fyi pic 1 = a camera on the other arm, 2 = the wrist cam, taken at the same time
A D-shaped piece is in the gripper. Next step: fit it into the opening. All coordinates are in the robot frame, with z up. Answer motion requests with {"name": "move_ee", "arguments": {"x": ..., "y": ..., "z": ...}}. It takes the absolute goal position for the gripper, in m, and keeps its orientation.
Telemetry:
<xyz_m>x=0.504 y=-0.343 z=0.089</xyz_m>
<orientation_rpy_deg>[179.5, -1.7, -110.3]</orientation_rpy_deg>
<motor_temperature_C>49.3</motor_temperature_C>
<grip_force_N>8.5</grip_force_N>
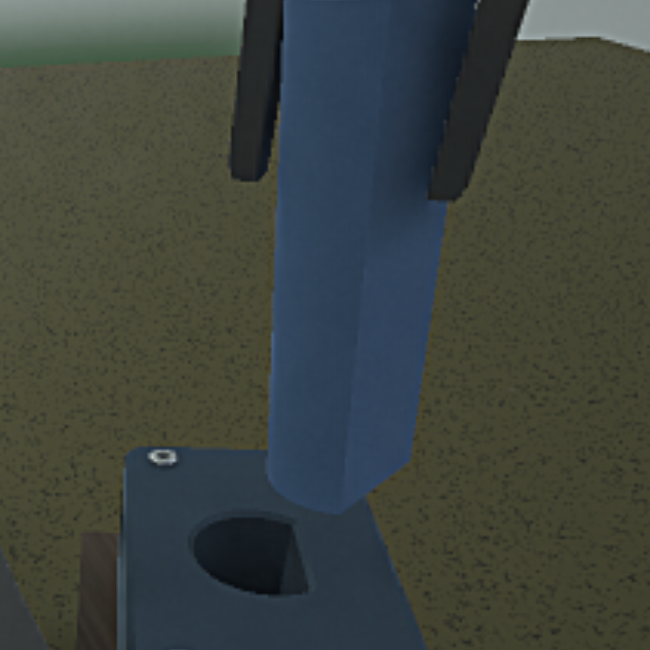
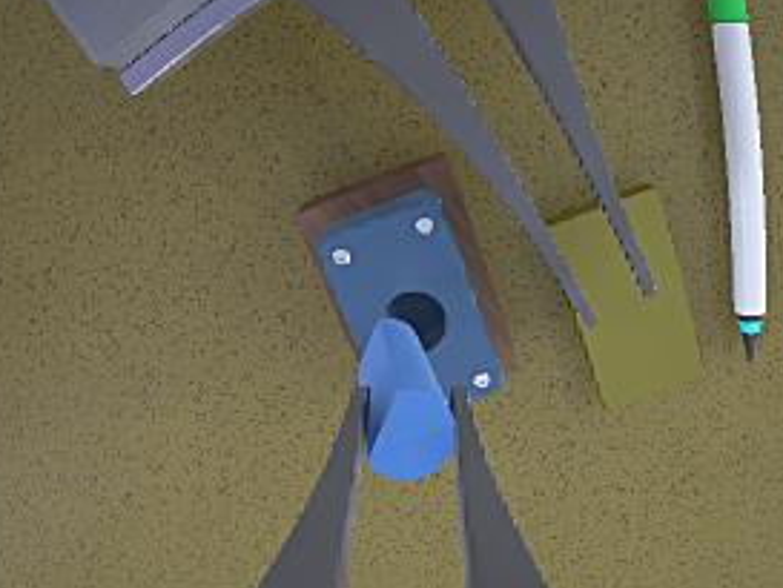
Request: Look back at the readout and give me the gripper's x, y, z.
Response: x=0.504 y=-0.343 z=0.089

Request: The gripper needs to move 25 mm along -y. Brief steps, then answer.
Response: Now at x=0.504 y=-0.343 z=0.089
Move by x=0.000 y=-0.025 z=0.000
x: 0.504 + 0.000 = 0.504
y: -0.343 - 0.025 = -0.368
z: 0.089 + 0.000 = 0.089
Final answer: {"name": "move_ee", "arguments": {"x": 0.504, "y": -0.368, "z": 0.089}}
